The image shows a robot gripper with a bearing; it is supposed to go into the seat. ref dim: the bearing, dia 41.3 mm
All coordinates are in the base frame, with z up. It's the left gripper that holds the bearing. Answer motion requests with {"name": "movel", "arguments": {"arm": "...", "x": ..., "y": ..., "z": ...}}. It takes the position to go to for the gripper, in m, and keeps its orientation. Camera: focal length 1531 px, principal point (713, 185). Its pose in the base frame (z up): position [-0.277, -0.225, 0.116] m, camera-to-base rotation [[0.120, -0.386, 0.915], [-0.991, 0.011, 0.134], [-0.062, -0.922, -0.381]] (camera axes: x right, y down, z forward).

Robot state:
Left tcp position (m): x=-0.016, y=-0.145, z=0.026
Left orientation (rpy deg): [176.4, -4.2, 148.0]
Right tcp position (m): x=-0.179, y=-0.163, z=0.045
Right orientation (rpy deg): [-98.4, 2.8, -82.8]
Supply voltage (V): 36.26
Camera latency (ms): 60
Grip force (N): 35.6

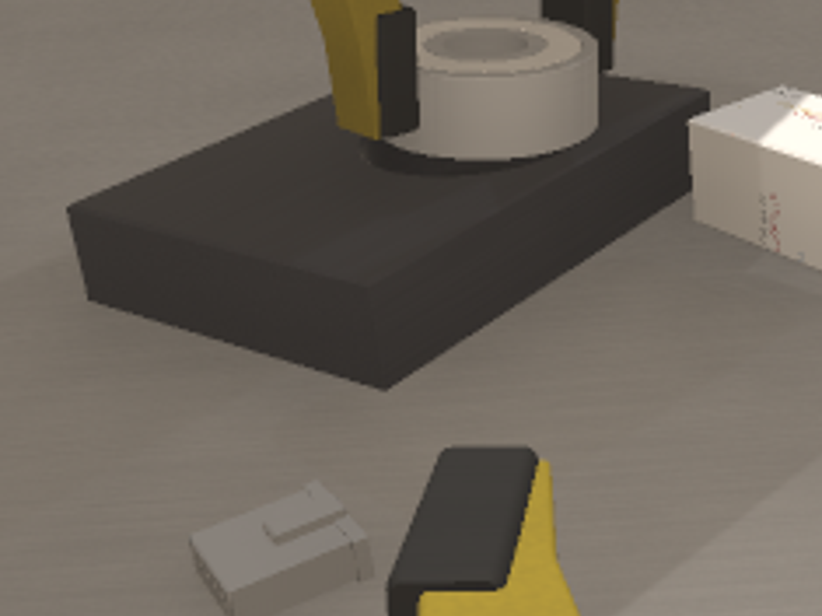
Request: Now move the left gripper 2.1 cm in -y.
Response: {"name": "movel", "arguments": {"arm": "left", "x": -0.016, "y": -0.166, "z": 0.026}}
